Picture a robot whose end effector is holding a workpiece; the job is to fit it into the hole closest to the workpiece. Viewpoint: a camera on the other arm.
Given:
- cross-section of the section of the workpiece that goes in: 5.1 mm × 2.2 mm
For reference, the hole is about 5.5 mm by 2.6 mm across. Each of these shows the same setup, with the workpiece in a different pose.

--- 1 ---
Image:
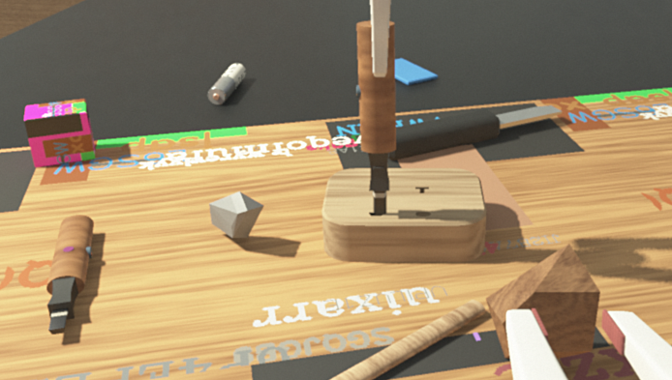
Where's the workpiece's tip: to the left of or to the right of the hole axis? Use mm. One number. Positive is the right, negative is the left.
1
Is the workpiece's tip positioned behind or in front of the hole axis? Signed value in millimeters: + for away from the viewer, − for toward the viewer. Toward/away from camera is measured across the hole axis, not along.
0
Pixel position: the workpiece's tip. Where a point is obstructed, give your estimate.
(380, 213)
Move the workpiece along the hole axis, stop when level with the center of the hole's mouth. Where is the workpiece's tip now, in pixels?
(380, 213)
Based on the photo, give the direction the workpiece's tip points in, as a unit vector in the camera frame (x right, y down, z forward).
[0.02, 0.91, 0.41]

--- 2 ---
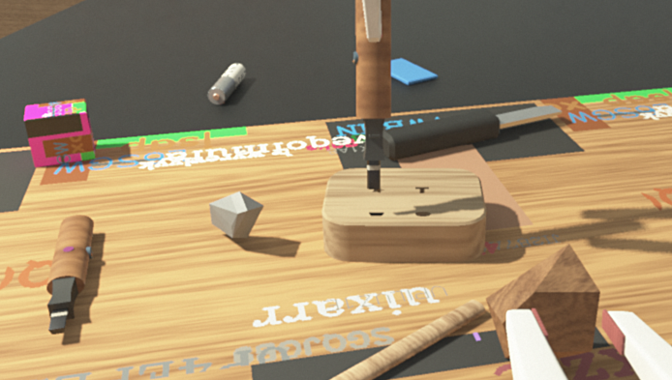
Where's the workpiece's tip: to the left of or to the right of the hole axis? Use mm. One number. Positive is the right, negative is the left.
-1
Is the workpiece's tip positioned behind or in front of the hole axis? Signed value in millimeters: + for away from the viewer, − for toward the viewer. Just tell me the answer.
1
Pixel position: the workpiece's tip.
(373, 188)
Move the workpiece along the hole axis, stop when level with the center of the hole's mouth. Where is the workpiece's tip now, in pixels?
(374, 212)
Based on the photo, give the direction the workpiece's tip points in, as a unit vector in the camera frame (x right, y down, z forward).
[0.00, 0.99, 0.13]
